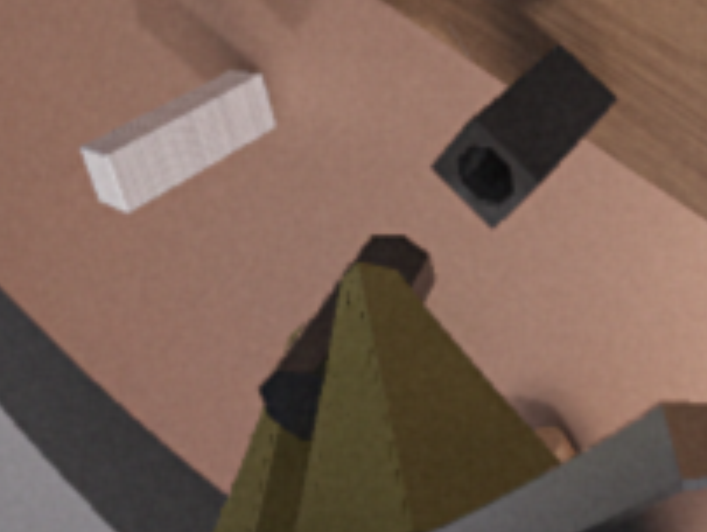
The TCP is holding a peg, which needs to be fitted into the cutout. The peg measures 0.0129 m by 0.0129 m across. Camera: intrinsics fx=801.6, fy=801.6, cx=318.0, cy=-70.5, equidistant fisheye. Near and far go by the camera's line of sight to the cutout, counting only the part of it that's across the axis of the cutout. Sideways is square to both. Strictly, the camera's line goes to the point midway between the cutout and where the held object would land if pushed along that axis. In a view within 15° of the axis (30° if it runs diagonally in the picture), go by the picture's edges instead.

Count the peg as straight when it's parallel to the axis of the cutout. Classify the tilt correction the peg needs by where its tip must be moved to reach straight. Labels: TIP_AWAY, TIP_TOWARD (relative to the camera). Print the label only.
TIP_TOWARD

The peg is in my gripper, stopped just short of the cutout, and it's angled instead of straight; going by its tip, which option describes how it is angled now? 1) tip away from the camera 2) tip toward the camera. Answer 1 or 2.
1

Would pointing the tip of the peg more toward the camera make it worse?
No

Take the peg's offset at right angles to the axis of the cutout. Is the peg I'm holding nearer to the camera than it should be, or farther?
It's nearer than it should be.

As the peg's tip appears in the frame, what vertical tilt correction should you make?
Tip tilted down

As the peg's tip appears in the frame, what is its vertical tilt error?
Tip tilted up
